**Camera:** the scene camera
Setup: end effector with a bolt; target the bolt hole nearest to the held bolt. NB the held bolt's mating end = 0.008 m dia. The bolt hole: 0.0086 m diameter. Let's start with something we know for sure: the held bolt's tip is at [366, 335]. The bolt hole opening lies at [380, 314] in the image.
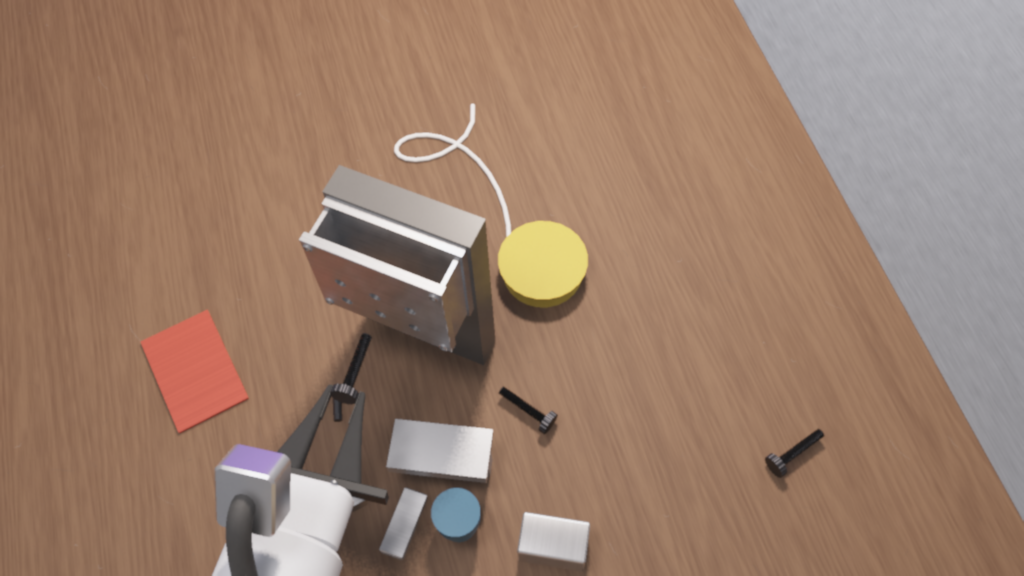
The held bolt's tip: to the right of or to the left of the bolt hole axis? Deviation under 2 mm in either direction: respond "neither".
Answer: neither
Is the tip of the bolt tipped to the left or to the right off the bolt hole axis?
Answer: left
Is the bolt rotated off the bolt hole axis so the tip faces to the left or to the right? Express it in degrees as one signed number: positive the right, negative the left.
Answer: -8
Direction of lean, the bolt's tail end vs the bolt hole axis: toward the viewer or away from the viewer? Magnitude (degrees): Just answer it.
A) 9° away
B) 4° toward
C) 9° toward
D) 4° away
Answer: C
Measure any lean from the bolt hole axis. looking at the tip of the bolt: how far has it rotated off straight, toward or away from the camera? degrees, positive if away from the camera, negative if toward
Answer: +9°
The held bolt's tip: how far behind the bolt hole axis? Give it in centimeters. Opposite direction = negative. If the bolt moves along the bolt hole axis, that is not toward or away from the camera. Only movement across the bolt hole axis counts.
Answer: -0.3
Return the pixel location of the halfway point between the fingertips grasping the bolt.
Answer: [347, 389]
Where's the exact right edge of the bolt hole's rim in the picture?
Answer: [385, 317]
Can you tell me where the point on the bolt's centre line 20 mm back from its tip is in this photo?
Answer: [357, 360]
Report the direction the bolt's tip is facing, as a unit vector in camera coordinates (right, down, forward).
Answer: [0.24, -0.81, 0.53]
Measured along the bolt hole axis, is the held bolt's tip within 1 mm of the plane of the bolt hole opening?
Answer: no
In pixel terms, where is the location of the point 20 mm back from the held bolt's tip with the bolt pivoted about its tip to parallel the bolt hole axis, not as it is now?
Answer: [353, 360]
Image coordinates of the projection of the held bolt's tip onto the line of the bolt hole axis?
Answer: [367, 337]
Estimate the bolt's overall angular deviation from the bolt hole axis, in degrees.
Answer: 11°
